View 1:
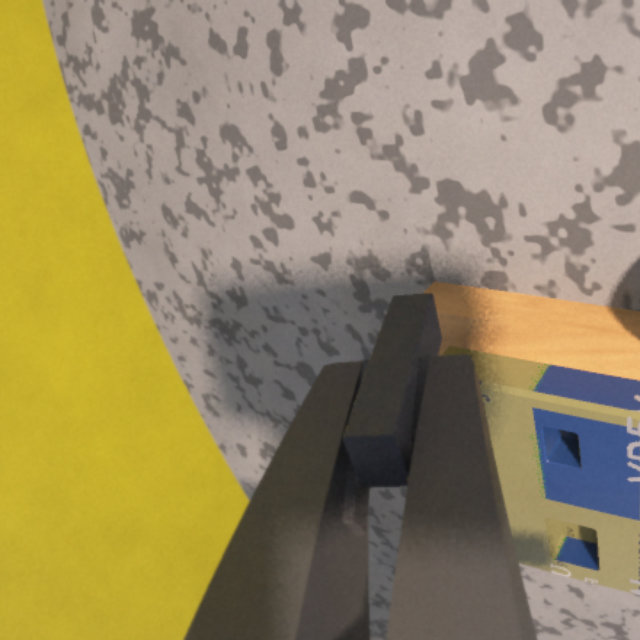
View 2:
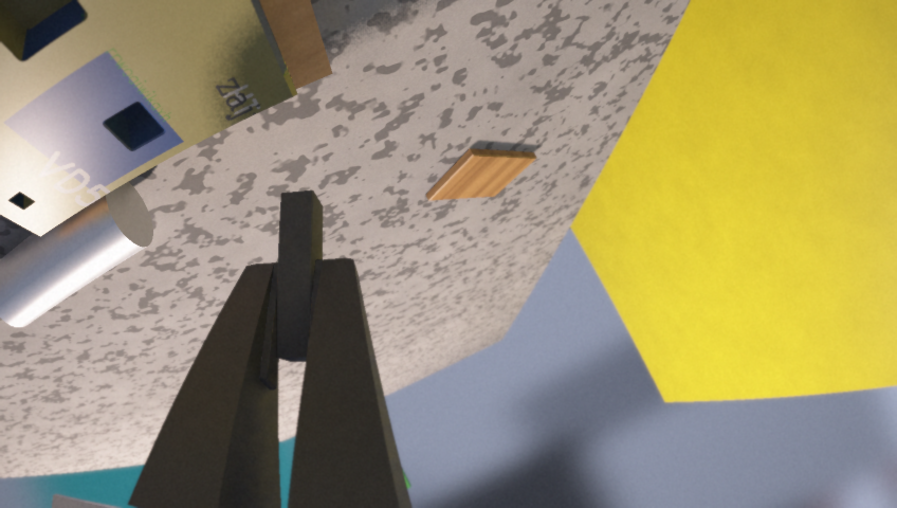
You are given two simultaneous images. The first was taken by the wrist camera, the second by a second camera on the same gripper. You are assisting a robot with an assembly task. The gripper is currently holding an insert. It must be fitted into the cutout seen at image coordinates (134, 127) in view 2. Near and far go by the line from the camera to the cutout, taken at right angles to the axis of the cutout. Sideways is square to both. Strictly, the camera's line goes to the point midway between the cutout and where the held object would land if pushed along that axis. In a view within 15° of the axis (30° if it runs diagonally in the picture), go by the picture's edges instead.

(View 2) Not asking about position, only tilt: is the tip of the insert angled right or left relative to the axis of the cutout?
Right
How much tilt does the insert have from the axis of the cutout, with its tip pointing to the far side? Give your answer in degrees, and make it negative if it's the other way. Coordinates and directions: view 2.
-6
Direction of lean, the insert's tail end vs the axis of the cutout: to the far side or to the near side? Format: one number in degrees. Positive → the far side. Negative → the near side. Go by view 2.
6
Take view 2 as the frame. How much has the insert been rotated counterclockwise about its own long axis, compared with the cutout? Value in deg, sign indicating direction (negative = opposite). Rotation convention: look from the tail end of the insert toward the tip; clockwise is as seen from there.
0
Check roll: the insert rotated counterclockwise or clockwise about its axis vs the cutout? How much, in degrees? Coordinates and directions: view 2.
0°
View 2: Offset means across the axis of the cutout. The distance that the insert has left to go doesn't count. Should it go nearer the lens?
Yes
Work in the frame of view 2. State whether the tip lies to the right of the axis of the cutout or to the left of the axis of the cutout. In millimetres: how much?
31.7 mm right
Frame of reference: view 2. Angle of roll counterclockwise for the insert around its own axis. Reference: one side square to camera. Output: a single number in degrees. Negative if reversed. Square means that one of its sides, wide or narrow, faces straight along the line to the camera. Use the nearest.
17
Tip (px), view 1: (417, 318)
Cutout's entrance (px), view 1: (561, 448)
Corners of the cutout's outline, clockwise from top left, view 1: (541, 426), (577, 434), (580, 469), (546, 461)
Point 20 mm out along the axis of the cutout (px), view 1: (527, 513)
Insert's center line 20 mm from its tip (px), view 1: (398, 383)
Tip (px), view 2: (302, 200)
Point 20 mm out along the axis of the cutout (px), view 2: (148, 211)
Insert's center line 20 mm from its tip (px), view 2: (300, 279)
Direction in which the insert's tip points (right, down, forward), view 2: [-0.07, -0.95, 0.30]
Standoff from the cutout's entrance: 10.5 mm
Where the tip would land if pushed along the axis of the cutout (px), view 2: (290, 167)
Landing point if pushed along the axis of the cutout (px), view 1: (443, 290)
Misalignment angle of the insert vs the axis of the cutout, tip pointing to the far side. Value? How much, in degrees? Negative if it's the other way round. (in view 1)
13
